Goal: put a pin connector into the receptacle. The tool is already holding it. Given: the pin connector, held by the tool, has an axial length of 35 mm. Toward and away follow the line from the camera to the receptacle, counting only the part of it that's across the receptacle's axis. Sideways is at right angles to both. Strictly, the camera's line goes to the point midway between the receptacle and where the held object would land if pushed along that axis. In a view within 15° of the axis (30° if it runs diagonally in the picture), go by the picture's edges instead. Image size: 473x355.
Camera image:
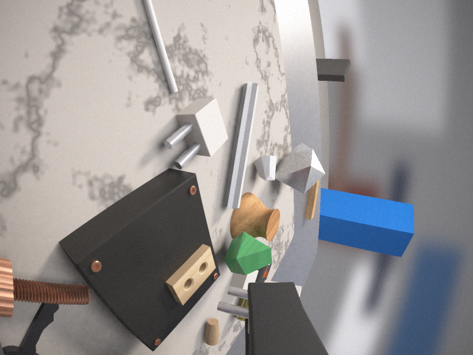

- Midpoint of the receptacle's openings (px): (196, 276)
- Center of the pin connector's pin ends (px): (224, 297)
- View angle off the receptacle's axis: 58°
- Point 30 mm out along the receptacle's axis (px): (249, 300)
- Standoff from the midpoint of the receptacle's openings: 15.7 mm
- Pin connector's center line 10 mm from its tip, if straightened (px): (242, 305)
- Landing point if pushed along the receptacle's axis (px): (199, 285)
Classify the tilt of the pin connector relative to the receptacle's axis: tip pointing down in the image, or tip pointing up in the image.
Down
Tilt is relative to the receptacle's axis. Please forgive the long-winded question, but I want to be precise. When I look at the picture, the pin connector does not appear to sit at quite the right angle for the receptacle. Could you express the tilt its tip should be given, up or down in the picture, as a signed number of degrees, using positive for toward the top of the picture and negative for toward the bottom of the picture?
+9°
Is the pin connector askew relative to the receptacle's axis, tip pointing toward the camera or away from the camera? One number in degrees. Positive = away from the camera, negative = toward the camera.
-6
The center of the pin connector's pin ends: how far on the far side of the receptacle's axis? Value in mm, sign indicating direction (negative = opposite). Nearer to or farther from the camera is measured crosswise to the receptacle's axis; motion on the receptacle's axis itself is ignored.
6.5
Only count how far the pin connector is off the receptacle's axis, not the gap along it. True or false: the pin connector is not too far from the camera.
False
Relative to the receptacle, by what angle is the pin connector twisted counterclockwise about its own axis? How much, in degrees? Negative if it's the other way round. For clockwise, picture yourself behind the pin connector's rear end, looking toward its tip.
-15
